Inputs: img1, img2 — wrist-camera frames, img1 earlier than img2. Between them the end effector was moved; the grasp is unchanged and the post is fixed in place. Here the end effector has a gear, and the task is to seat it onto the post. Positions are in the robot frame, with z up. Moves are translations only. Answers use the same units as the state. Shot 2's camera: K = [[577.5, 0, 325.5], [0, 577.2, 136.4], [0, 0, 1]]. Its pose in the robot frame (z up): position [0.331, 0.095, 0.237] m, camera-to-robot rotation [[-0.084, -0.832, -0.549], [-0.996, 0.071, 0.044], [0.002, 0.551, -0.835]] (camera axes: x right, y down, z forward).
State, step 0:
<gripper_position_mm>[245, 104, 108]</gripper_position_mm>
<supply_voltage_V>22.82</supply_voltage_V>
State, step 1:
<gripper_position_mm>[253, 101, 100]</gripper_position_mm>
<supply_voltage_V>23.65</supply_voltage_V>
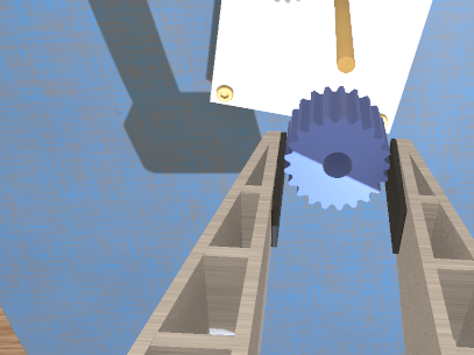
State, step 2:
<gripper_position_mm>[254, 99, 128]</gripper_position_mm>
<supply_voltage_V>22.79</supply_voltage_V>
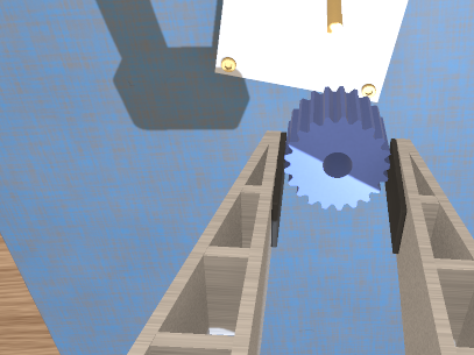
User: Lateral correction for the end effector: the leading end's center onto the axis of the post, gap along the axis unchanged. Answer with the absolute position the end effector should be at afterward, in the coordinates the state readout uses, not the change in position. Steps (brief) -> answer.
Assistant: Now at [254, 99, 128]
Move by [6, -1, 0]
x: 254 + 6 = 260
y: 99 - 1 = 98
z: 128 + 0 = 128
=> [260, 98, 128]
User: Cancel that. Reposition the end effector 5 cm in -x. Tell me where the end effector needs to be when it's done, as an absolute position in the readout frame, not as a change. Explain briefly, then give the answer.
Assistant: Now at [254, 99, 128]
Move by [-50, 0, 0]
x: 254 - 50 = 204
y: 99 + 0 = 99
z: 128 + 0 = 128
=> [204, 99, 128]
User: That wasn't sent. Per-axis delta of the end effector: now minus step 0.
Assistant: [9, -5, 20]
